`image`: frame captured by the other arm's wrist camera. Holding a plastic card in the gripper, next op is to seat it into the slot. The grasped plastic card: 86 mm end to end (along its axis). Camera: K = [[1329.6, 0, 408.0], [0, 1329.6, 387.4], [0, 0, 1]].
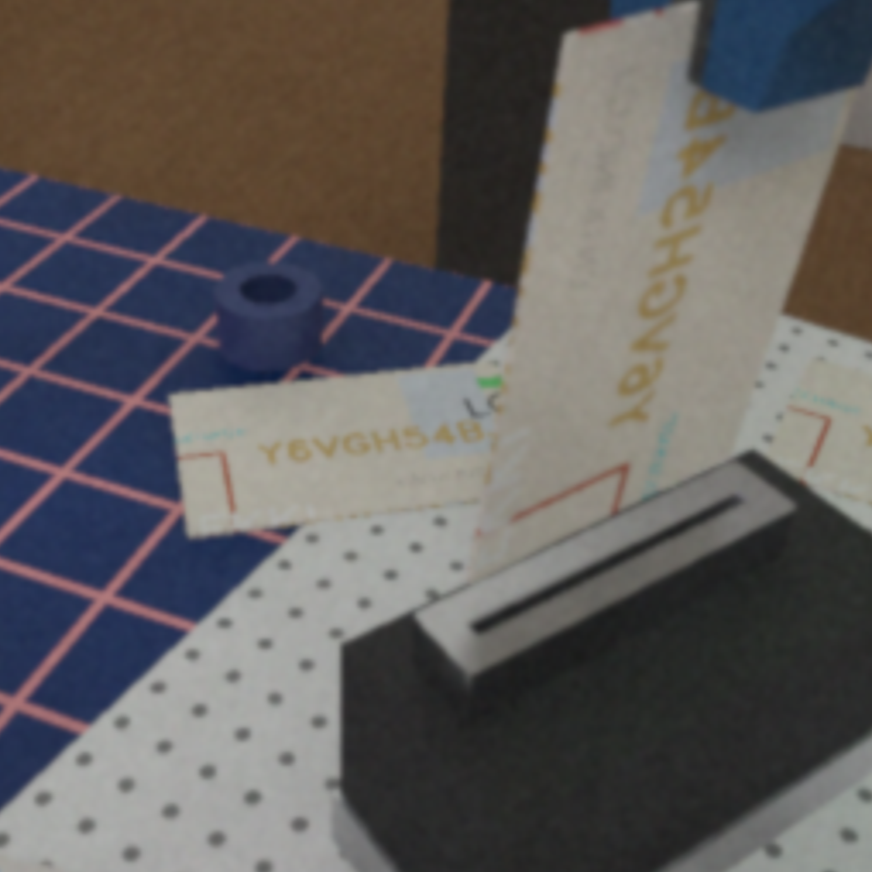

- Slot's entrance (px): (615, 557)
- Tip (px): (607, 514)
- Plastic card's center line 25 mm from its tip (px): (639, 393)
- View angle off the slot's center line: 48 deg
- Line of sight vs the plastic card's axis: 46 deg
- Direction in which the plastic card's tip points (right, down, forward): [-0.09, 0.75, 0.65]
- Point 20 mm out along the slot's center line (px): (632, 457)
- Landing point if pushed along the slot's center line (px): (602, 545)
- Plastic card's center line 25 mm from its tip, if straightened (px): (627, 383)

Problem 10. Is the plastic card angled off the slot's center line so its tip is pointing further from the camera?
Yes

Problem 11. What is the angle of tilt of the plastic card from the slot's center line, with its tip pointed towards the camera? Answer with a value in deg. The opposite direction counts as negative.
-4

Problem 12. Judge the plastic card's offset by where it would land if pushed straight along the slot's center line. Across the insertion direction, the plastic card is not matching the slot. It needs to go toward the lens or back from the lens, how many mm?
Toward the lens, 2.2 mm.

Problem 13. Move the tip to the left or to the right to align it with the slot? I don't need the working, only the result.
Right

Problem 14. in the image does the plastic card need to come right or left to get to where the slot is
right

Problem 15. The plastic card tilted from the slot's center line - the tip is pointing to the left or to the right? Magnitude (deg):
Left, 4 deg

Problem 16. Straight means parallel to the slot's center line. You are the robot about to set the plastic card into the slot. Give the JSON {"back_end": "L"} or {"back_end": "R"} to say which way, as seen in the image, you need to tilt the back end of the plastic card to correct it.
{"back_end": "L"}
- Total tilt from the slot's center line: 6 deg
